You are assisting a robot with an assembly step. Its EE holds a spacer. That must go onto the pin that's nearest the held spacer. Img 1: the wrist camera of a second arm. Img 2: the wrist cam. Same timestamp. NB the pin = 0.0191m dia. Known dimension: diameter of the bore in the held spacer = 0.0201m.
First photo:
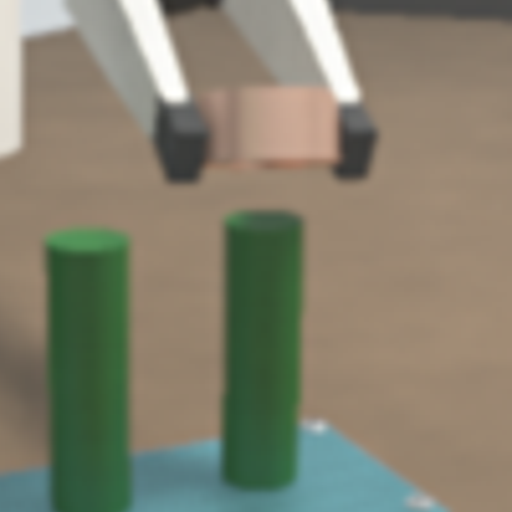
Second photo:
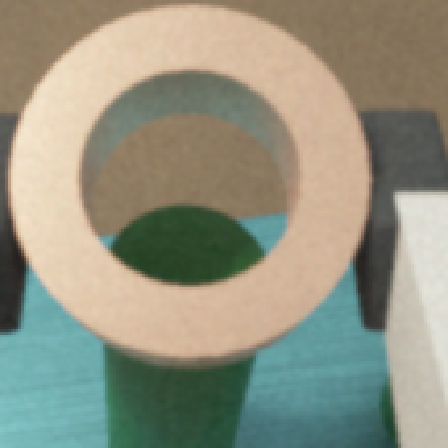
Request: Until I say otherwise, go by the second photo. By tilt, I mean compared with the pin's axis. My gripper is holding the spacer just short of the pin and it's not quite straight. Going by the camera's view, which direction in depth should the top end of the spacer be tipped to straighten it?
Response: Away from the camera
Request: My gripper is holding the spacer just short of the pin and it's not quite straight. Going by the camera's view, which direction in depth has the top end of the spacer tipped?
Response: Toward the camera
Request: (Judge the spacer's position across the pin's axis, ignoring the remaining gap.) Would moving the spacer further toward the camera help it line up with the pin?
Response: Yes
